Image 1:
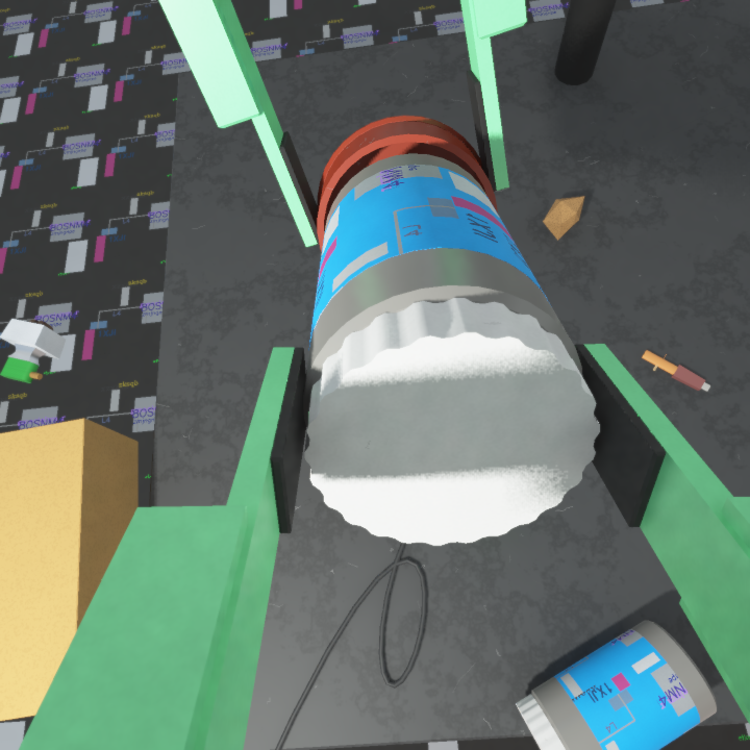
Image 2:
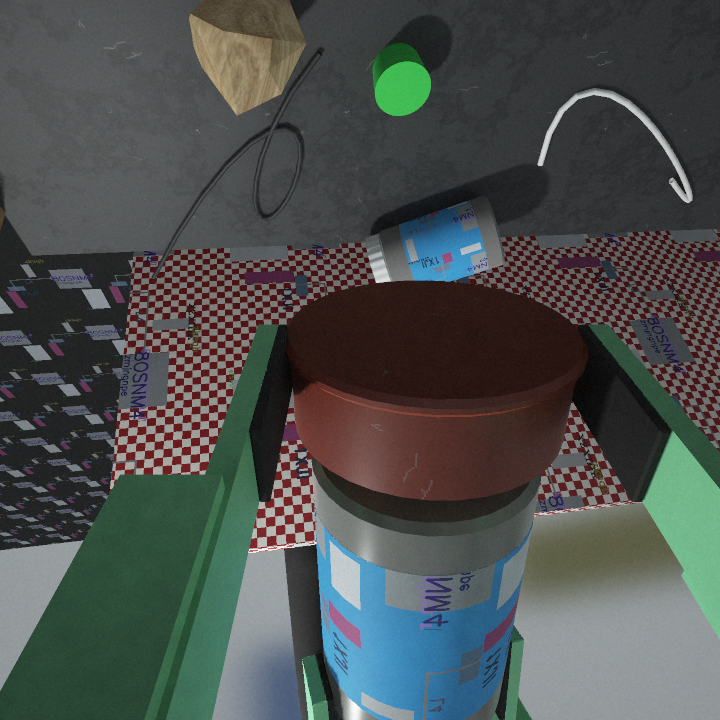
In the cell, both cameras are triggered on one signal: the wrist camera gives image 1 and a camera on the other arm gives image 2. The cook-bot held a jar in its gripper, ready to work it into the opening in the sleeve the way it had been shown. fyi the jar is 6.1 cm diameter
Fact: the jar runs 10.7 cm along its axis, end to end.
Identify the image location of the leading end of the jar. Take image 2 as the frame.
[424, 445]

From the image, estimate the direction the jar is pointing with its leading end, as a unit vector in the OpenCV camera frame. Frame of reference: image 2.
[-0.01, -0.89, -0.45]

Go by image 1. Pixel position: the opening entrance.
[407, 230]

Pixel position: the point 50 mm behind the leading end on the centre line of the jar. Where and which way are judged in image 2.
[416, 575]

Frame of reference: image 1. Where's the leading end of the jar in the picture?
[409, 240]

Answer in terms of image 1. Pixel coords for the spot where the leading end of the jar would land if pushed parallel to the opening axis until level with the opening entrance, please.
[407, 229]

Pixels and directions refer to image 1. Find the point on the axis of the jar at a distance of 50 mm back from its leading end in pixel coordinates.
[423, 310]

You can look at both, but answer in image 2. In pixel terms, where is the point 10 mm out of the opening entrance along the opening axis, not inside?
[423, 441]

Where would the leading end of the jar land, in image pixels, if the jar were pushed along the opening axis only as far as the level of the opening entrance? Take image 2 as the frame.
[426, 410]

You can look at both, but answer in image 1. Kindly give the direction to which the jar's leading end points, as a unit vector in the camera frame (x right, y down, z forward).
[-0.02, -0.60, 0.80]

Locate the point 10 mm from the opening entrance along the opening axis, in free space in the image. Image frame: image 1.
[409, 240]

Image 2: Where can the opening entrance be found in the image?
[425, 410]

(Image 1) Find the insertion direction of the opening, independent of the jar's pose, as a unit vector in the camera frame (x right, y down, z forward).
[-0.02, -0.60, 0.80]

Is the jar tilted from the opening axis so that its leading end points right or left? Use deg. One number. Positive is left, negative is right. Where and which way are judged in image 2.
0
